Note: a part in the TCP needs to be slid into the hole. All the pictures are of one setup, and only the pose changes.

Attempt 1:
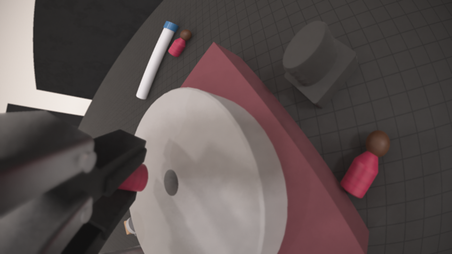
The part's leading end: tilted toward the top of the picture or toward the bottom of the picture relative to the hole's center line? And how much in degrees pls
9° down

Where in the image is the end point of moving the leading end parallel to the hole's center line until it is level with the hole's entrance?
[171, 177]

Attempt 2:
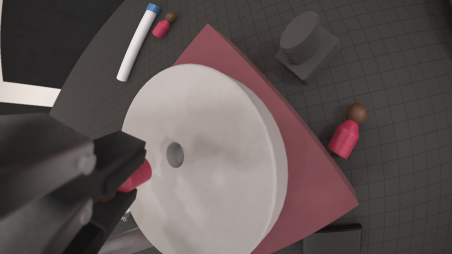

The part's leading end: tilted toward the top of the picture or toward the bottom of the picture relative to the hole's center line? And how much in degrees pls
14° up

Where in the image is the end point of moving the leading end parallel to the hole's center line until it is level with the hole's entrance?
[171, 164]
